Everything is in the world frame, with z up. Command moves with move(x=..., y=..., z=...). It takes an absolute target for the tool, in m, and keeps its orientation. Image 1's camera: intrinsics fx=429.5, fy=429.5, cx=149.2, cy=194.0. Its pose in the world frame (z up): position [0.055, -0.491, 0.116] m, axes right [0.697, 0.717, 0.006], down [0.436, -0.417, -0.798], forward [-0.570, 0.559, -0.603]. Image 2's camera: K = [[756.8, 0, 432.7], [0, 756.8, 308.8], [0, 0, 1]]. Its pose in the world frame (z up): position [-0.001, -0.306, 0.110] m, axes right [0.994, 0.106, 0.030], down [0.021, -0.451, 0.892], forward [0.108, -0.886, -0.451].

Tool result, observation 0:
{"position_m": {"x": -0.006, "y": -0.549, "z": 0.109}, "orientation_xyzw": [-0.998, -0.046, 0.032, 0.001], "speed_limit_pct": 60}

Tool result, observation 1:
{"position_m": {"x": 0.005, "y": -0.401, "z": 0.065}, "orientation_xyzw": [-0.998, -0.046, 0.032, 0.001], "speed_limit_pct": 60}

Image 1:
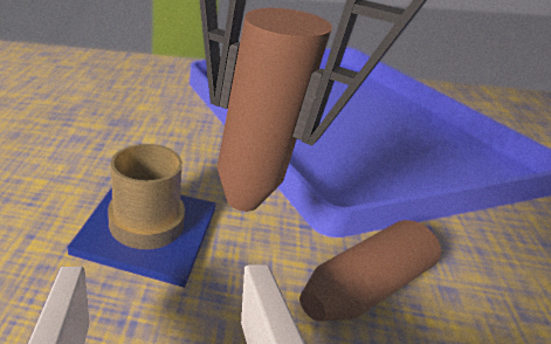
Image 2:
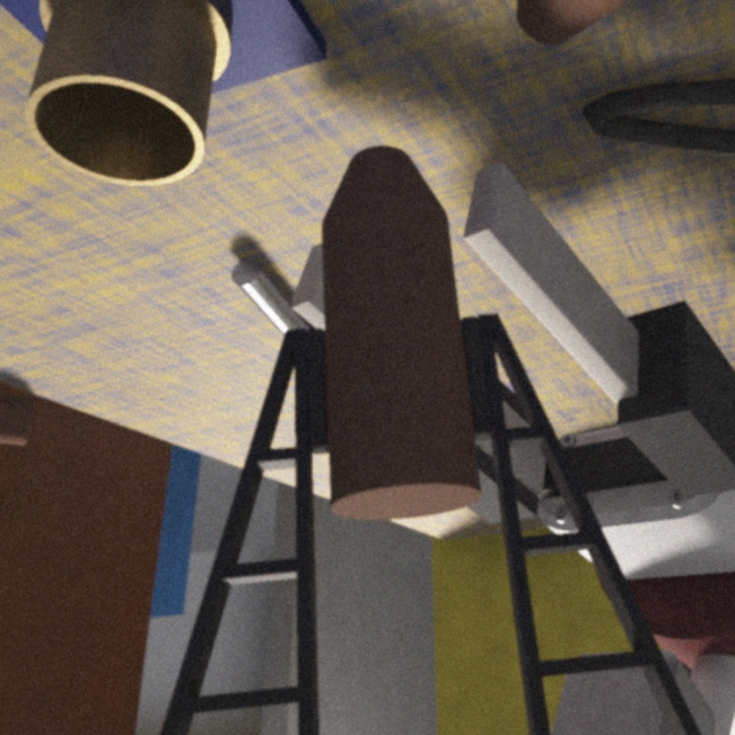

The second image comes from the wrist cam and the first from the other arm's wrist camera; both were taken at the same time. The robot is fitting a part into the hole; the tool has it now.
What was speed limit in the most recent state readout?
60%

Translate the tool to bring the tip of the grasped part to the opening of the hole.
move(x=-0.035, y=-0.402, z=0.061)

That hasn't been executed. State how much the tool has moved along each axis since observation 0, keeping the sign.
{"x": 0.011, "y": 0.148, "z": -0.044}

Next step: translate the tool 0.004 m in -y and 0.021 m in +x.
move(x=0.026, y=-0.405, z=0.065)
